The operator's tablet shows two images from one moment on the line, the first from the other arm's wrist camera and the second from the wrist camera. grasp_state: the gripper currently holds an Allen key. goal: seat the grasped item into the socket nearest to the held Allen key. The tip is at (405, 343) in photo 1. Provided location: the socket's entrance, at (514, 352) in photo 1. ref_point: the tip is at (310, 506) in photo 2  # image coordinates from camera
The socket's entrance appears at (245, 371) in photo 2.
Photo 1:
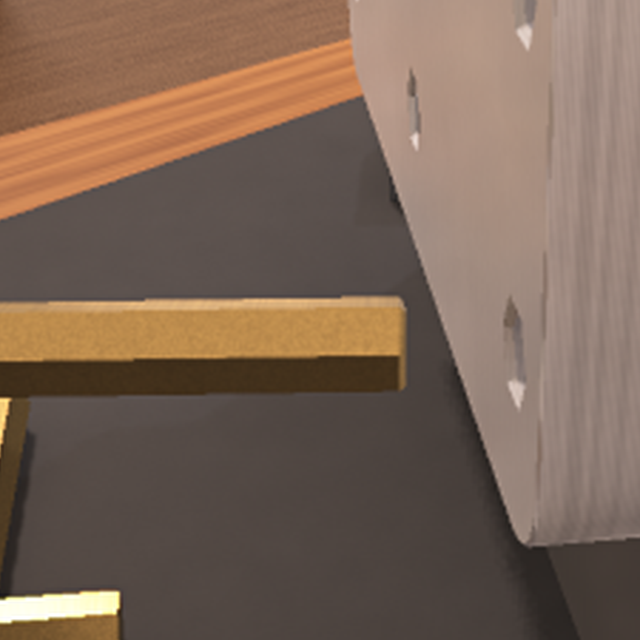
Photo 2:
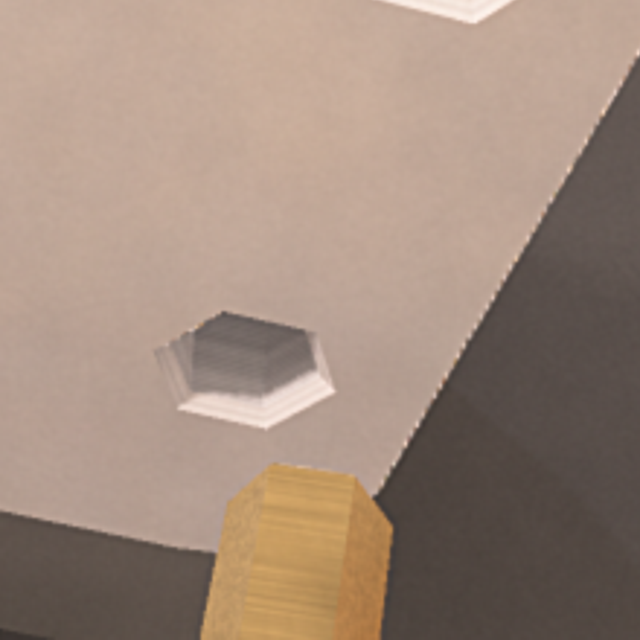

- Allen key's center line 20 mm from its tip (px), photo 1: (178, 347)
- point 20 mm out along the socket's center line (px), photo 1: (297, 368)
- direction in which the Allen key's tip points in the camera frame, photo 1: [1.00, -0.02, 0.03]
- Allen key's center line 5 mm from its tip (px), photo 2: (298, 587)
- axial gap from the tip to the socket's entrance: 11 mm
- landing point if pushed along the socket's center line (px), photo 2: (314, 347)
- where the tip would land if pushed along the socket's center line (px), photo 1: (521, 335)
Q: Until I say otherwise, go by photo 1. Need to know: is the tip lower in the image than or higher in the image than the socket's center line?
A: higher
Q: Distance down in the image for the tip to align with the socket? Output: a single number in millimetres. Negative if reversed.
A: 2
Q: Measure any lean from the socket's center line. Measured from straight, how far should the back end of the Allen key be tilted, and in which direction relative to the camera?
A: 5.9°, toward the camera
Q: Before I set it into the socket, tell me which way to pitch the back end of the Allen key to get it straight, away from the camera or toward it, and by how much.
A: Toward the camera by 5.9°
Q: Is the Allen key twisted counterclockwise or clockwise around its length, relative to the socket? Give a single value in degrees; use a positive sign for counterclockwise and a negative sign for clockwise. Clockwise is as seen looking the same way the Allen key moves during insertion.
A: 15.6
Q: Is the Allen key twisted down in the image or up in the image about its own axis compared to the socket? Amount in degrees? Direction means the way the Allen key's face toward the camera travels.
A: up, 15.6 degrees
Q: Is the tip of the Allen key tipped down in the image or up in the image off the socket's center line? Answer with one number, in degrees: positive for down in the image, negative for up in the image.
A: 3.4
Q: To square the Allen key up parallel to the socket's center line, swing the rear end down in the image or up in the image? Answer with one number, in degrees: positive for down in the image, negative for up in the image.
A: 3.4
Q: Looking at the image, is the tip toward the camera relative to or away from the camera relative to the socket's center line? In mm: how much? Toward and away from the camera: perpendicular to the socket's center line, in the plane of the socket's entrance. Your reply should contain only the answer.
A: toward, 4 mm
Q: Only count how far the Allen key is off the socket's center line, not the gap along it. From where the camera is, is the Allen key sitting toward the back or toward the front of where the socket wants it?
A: front
